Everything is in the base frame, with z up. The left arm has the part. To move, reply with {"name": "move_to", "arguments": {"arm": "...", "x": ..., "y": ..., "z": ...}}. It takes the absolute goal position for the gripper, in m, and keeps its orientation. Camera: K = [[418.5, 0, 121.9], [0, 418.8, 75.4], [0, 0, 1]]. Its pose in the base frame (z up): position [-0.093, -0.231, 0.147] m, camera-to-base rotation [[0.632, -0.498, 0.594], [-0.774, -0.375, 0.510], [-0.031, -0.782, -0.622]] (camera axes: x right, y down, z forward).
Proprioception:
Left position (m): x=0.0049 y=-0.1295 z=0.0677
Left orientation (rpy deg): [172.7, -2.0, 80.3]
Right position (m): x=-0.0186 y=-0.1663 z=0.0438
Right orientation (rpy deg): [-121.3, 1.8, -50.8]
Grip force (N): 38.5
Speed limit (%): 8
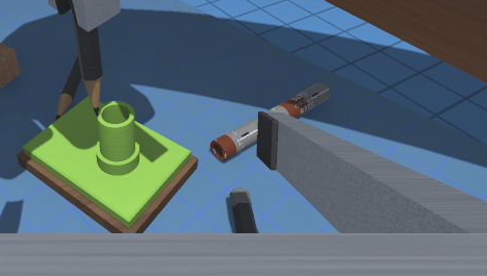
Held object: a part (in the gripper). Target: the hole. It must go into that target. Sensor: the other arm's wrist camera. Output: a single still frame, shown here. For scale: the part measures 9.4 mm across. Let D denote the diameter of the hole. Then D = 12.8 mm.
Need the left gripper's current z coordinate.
0.0677
